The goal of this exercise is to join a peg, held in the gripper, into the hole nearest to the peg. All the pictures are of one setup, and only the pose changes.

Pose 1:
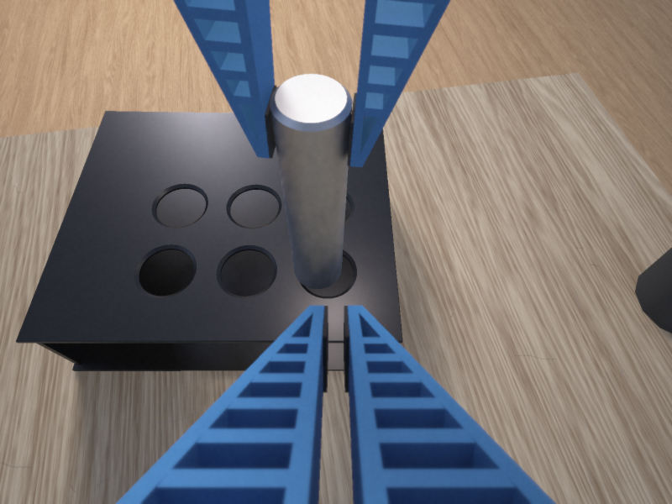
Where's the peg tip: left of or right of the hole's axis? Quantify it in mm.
Left, 6 mm
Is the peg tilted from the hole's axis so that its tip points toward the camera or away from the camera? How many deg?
Away, 0.2°

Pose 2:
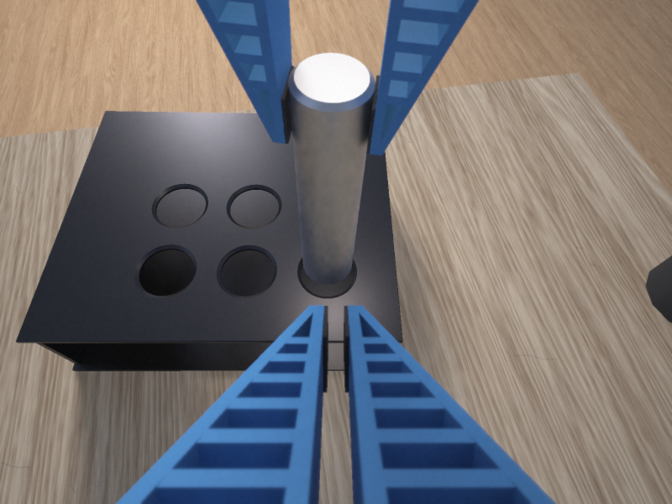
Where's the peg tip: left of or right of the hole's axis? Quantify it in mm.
0 mm
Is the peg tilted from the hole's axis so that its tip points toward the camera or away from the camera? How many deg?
0.0°

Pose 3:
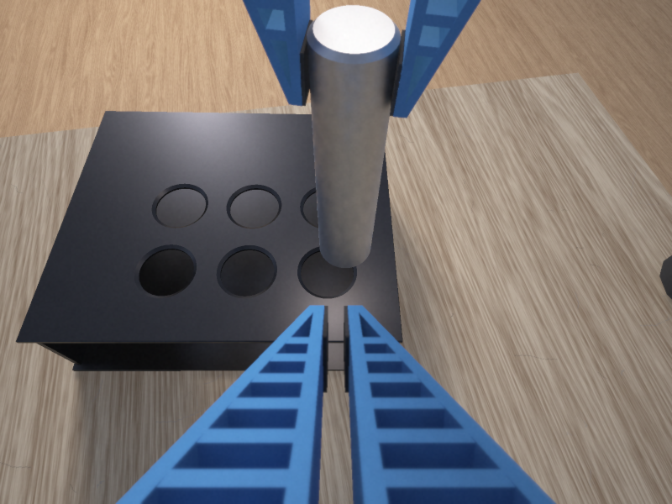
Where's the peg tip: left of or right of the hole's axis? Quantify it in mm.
Right, 9 mm
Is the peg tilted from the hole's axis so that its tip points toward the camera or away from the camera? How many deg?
Toward, 0.3°

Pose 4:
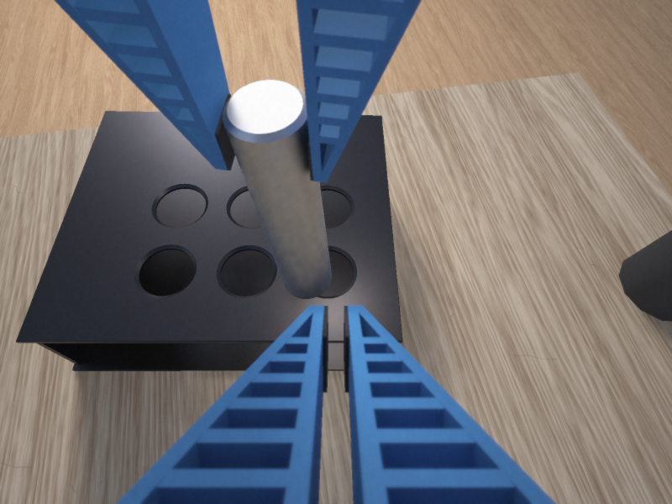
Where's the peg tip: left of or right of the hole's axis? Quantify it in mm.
Left, 12 mm
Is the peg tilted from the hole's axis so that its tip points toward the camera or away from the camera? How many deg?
Away, 0.5°

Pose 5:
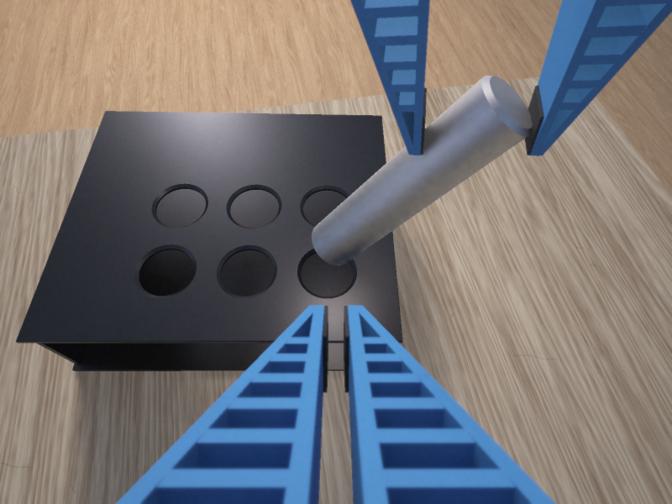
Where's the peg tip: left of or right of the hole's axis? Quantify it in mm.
Right, 1 mm
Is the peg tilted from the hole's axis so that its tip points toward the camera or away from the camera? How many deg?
Toward, 0.7°
